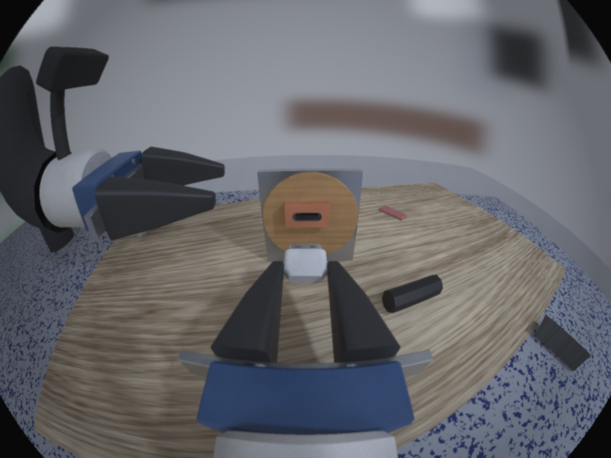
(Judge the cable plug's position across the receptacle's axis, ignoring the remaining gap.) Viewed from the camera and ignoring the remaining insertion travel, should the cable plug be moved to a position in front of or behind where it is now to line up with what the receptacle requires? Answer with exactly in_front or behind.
in_front
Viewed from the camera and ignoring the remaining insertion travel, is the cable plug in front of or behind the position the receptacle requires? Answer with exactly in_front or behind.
behind
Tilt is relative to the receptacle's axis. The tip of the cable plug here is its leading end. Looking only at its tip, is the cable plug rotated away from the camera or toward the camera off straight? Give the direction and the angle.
Toward the camera, 8°
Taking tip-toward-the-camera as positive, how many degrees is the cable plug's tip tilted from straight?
8 degrees
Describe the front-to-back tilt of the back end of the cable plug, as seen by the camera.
Leaning away from the camera
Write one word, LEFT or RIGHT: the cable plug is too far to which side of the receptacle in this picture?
LEFT
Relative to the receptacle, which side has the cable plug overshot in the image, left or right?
Left
